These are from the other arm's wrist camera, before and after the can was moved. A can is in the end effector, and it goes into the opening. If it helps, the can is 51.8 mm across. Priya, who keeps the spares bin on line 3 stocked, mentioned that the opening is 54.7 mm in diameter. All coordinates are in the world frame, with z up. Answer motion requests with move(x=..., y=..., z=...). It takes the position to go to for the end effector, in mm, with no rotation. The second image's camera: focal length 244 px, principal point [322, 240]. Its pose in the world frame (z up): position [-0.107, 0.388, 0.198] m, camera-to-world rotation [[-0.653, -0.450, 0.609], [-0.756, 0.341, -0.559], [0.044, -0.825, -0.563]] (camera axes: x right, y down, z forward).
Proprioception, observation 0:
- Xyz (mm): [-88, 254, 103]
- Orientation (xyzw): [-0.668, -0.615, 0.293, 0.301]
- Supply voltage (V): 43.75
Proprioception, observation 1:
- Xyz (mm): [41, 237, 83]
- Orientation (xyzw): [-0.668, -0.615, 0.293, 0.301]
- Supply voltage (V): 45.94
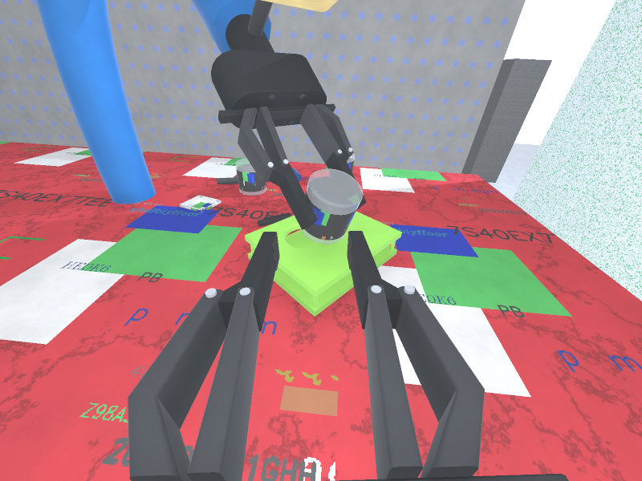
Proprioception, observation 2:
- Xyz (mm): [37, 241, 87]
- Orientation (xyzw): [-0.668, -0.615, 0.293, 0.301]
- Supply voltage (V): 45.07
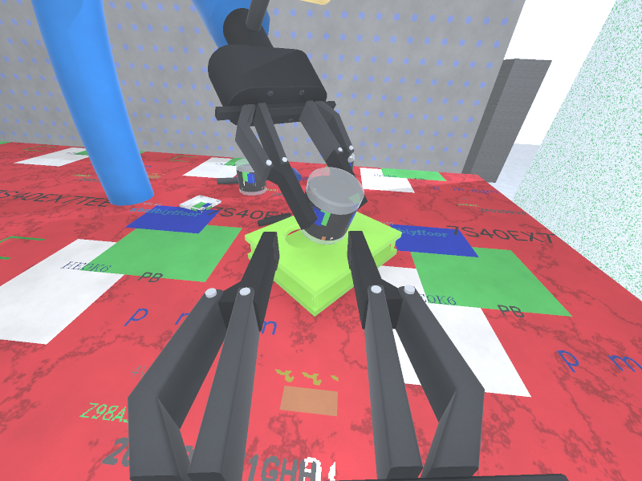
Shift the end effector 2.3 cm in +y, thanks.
move(x=37, y=264, z=87)

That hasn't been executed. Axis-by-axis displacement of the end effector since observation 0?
[125, -13, -16]
